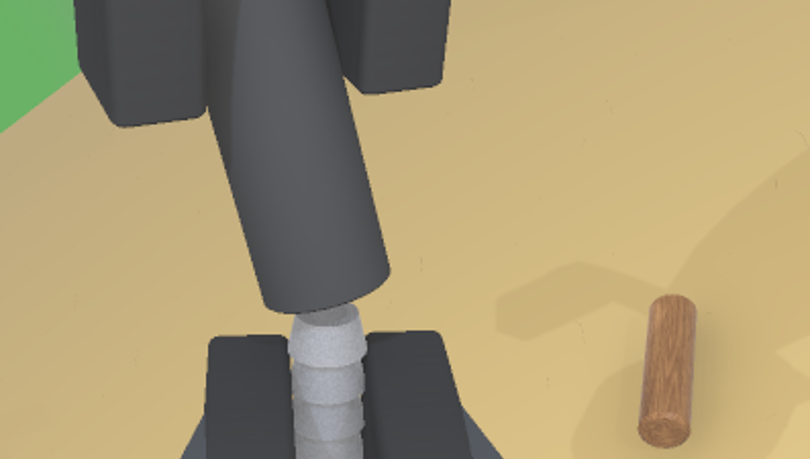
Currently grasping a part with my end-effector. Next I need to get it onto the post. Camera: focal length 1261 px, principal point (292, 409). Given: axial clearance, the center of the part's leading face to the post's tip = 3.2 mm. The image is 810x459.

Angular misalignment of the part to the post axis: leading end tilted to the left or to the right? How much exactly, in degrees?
14° right

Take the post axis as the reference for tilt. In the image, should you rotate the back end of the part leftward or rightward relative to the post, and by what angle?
Rightward, 14°

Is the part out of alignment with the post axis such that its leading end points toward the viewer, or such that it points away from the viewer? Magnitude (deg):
7° toward

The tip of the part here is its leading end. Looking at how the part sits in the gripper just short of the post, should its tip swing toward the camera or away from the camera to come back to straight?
Its tip should swing 7° away from the camera.
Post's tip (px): (327, 312)
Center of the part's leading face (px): (327, 288)
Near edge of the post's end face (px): (327, 326)
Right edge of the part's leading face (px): (391, 272)
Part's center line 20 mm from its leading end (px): (284, 128)
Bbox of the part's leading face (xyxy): [264, 262, 391, 315]
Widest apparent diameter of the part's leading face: 131 px
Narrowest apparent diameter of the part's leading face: 41 px
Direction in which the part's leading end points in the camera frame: [0.26, 0.88, 0.39]
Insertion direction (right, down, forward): [0.01, 0.85, 0.52]
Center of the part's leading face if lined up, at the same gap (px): (327, 288)
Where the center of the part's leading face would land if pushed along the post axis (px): (327, 311)
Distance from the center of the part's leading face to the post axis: 0.1 mm
